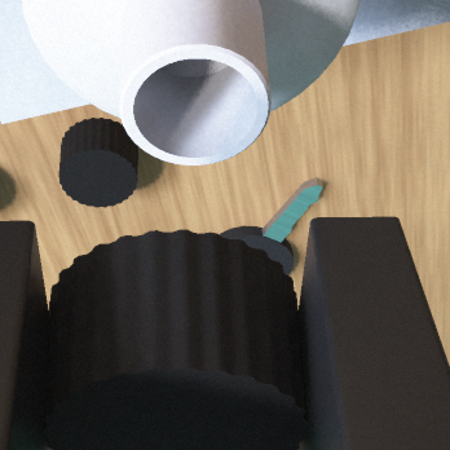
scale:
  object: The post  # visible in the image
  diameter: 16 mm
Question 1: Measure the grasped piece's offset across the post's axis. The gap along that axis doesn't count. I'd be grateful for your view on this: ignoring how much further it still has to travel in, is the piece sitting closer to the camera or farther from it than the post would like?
closer
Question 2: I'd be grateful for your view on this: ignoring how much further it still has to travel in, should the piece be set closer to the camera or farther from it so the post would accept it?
farther
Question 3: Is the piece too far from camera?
No
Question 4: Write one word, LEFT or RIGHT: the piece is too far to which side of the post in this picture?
LEFT
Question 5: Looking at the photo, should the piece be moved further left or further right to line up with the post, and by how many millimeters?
Further right, 3 mm
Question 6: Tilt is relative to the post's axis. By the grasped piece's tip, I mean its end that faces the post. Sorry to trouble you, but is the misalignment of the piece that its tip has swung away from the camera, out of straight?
No
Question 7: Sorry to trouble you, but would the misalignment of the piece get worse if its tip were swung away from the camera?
No
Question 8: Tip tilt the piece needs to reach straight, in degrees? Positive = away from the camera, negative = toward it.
+5°
